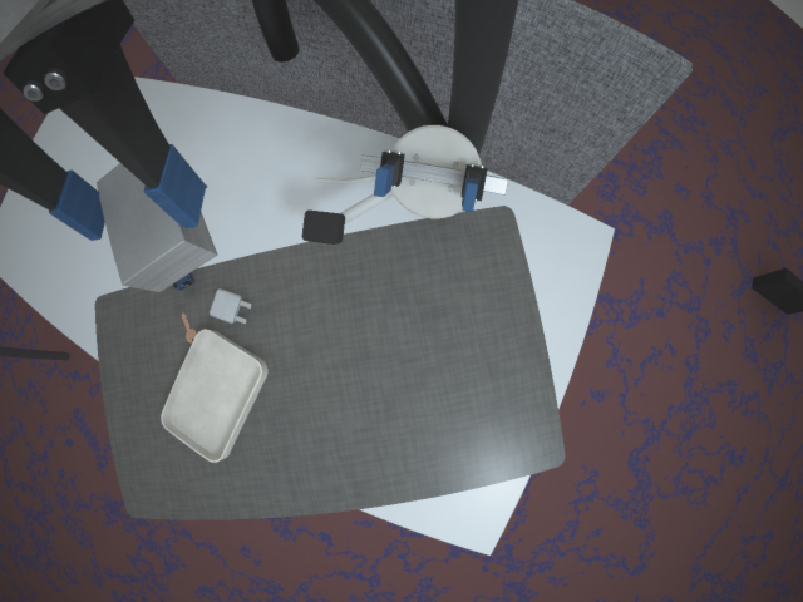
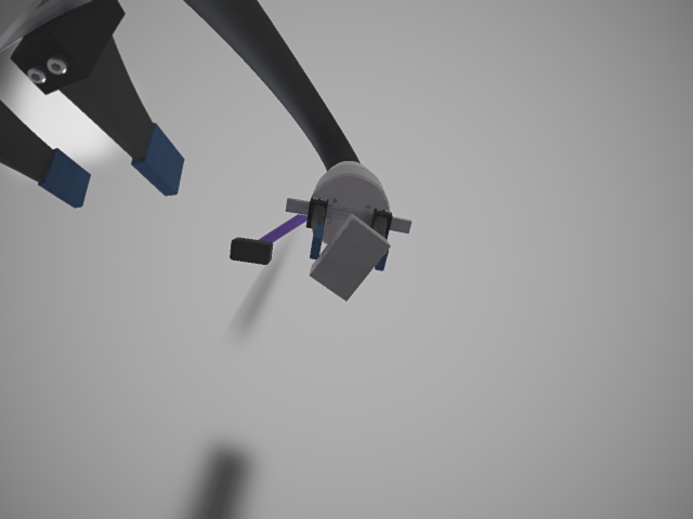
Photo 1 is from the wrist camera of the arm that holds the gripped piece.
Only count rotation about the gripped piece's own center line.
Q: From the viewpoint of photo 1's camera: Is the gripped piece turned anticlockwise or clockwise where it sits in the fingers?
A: anticlockwise
